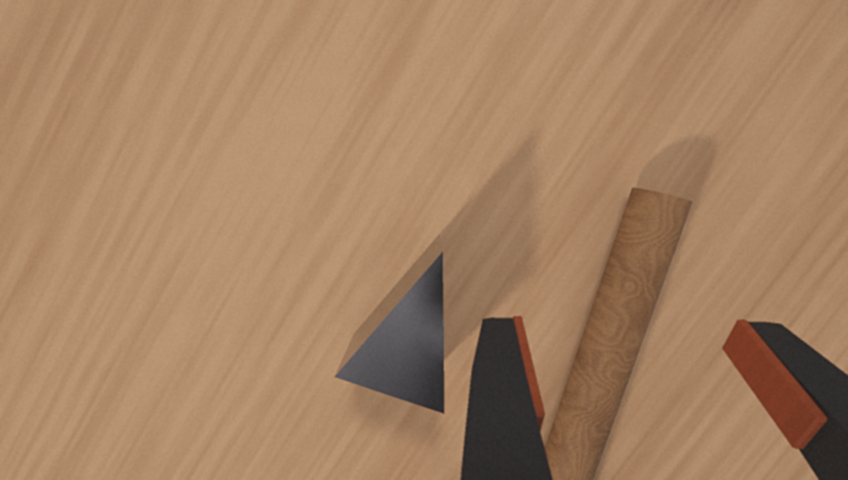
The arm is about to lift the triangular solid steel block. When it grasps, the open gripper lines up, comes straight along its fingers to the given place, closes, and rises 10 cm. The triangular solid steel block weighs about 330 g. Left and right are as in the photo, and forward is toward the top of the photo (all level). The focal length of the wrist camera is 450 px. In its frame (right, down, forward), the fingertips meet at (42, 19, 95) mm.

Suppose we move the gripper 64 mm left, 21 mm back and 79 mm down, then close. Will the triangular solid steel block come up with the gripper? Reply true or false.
false

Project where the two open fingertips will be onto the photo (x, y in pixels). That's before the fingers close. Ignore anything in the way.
(314, 309) and (425, 311)

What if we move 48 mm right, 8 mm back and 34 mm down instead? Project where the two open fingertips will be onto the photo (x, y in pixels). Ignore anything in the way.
(659, 317) and (813, 319)

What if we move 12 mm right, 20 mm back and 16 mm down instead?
(552, 384) and (727, 387)

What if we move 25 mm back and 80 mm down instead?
(476, 318) and (588, 320)

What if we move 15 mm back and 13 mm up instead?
(530, 432) and (765, 436)

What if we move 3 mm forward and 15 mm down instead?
(507, 294) and (688, 297)
